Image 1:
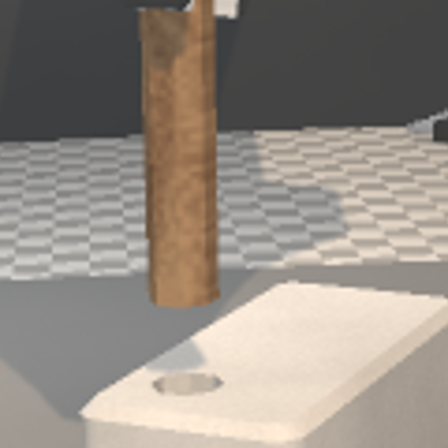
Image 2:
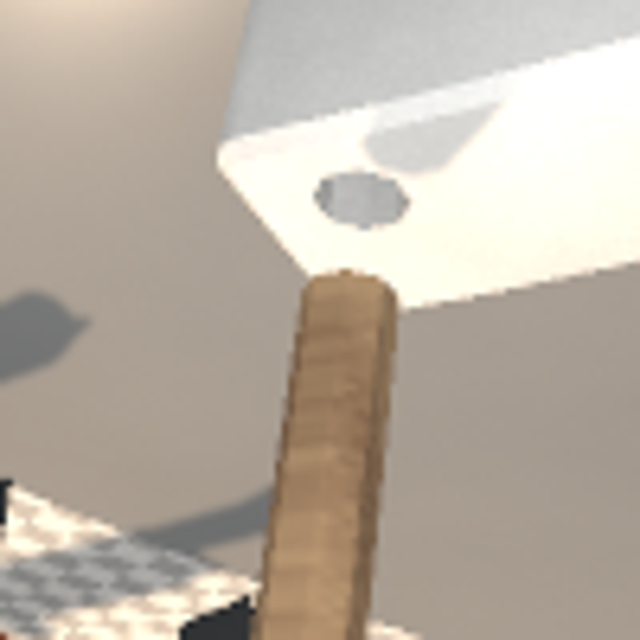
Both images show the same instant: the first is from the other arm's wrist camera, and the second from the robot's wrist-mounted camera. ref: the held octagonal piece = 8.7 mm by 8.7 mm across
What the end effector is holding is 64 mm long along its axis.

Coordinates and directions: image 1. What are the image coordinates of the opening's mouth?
[186, 383]

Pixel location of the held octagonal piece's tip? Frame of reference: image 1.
[184, 298]

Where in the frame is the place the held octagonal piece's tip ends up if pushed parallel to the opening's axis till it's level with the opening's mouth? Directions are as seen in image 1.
[187, 383]

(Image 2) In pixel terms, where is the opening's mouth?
[361, 200]

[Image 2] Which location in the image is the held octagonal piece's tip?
[350, 296]

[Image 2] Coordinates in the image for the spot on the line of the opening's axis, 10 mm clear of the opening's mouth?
[351, 280]

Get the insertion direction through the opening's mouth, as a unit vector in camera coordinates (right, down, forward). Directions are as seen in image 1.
[-0.01, 0.91, 0.41]

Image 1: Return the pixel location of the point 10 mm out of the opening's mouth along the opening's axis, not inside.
[184, 312]

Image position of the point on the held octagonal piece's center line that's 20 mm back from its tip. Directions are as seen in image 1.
[180, 150]

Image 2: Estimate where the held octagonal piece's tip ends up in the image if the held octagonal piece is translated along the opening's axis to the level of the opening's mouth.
[362, 200]
